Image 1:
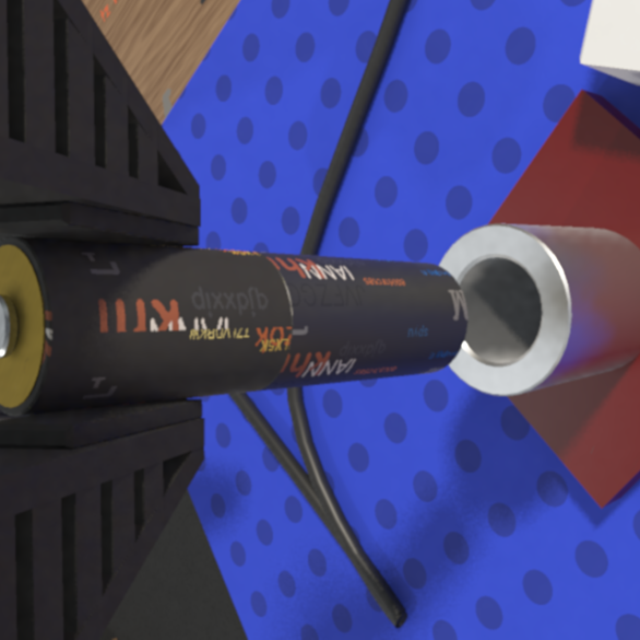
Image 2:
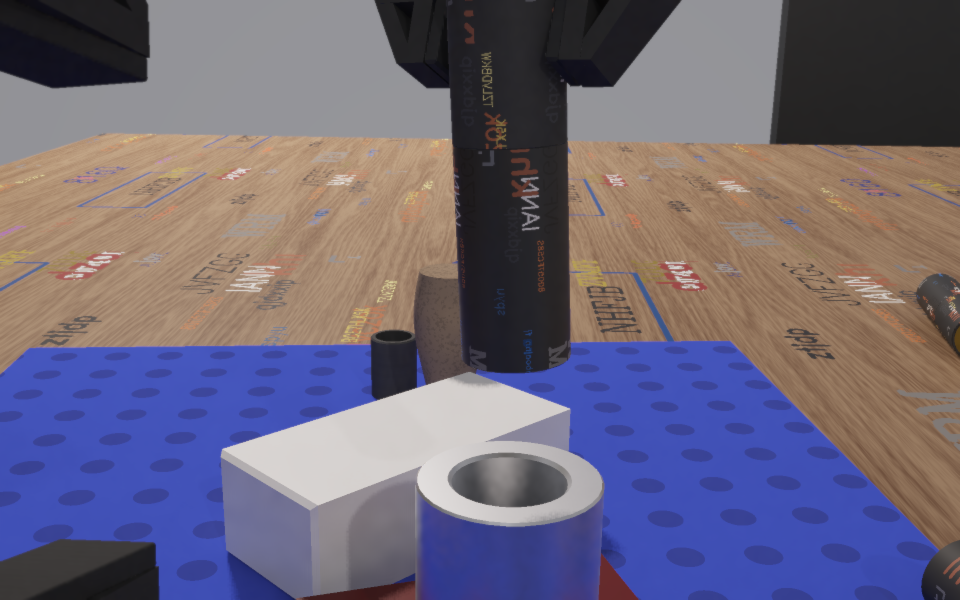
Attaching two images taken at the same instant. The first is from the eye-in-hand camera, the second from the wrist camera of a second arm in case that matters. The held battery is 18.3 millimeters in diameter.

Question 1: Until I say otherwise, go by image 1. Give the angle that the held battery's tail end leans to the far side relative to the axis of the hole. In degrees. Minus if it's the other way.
0

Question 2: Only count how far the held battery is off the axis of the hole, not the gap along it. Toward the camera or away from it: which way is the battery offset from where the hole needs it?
Toward

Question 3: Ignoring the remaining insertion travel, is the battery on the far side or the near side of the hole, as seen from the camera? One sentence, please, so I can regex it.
It is on the near side.

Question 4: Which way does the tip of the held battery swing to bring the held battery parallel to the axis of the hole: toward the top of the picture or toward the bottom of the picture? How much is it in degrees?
3 degrees up

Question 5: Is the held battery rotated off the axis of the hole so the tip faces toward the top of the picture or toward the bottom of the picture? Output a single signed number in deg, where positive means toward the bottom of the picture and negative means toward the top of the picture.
3

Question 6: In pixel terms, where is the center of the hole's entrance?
[494, 310]

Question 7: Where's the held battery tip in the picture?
[425, 318]

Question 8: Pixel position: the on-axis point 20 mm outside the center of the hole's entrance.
[426, 317]

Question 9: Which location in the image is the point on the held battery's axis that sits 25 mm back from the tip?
[309, 320]

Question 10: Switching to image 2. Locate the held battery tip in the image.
[516, 357]

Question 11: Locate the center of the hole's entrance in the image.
[509, 478]

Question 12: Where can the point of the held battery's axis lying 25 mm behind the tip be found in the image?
[511, 209]

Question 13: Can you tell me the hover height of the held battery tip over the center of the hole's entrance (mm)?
22

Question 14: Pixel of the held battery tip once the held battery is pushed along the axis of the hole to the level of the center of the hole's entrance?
[513, 475]

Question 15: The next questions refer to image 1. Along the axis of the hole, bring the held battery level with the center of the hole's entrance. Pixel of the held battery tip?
[500, 310]

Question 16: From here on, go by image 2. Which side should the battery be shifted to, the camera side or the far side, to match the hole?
The camera side, 1 mm.

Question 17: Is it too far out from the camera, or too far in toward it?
Too far out from the camera, 1 mm.

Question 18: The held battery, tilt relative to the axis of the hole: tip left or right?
Right
